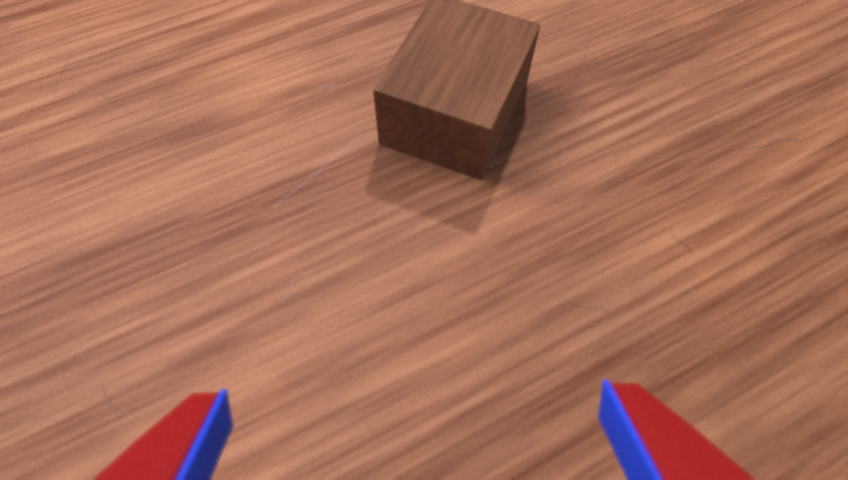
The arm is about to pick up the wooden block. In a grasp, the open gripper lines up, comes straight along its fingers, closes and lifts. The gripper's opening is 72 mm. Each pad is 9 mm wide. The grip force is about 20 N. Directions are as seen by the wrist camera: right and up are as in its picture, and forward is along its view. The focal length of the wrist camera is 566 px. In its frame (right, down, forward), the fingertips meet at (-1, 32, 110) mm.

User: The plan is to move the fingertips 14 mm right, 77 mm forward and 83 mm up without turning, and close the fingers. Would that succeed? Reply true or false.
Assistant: true
